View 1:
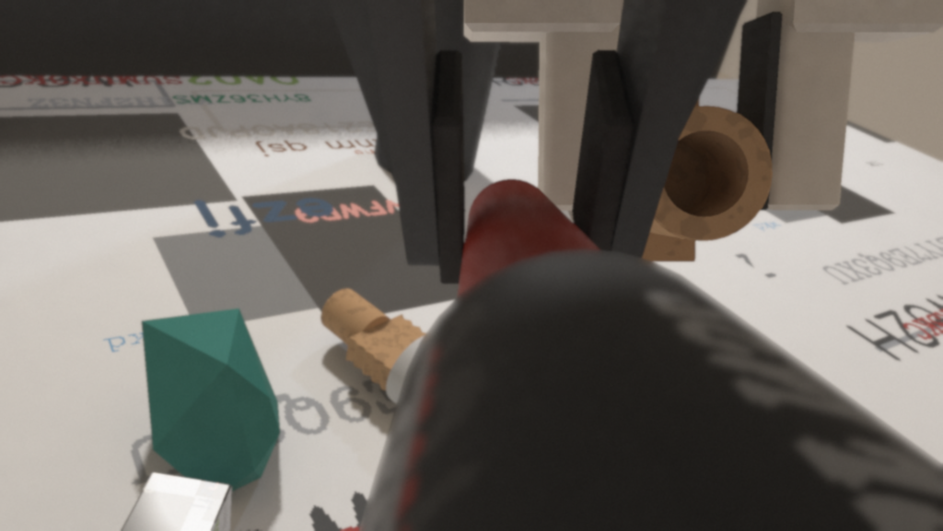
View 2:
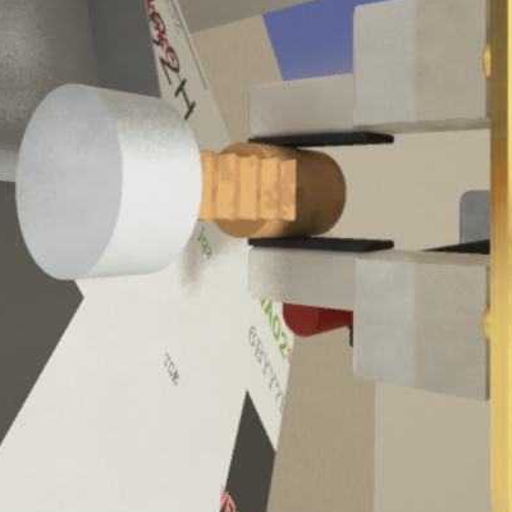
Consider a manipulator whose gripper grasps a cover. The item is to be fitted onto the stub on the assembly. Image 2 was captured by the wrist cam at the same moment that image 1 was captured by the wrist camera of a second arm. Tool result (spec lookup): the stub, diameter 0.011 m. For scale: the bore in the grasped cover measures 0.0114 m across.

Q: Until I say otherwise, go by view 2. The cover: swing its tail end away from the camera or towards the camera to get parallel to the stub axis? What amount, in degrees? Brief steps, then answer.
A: If it were straight, the cover would be seen about 33° from end-on
It's seen about 39° from end-on
Its tail end leans 39 - 33 = 6° away from the camera, so its leading end points towards the camera
=> Towards, 6°
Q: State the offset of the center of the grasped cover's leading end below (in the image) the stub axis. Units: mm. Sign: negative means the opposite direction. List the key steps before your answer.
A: Leading end at (312, 193), stub at (300, 312)
Gap along the axis ≈ 4.7 mm
Pushed straight on, it lands at (324, 193)
Its miss has a component of 115.7 px up in the image
Scale that way ≈ 4.64 px/mm
Offset = 115.7 / 4.64 = 24.9 mm
=> -24.9
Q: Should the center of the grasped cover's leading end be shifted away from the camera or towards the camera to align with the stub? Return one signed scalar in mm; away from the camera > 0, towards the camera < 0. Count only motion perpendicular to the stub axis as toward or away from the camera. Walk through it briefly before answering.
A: Leading end at (312, 193), stub at (300, 312)
Gap along the axis ≈ 4.7 mm
Pushed straight on, it lands at (324, 193)
Its miss has a component of 34.7 px towards the camera
Scale that way ≈ 3.87 px/mm
Offset = 34.7 / 3.87 = 9.0 mm
=> 9.0
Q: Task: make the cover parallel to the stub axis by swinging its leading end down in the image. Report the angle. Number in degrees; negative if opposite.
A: -1
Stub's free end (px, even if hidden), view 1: (510, 221)
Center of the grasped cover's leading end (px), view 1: (705, 173)
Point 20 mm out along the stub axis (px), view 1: (505, 205)
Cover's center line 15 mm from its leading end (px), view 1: (675, 177)
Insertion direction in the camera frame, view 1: [-0.01, 0.19, -0.98]
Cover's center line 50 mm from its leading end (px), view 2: (109, 183)
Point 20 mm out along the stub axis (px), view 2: (243, 324)
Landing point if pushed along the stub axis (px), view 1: (716, 176)
